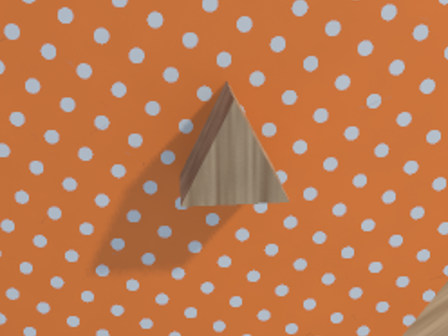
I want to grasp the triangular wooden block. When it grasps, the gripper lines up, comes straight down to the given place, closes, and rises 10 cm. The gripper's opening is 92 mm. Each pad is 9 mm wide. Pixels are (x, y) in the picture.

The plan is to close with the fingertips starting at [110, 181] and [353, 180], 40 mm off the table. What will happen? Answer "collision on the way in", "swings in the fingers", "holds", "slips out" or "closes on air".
closes on air
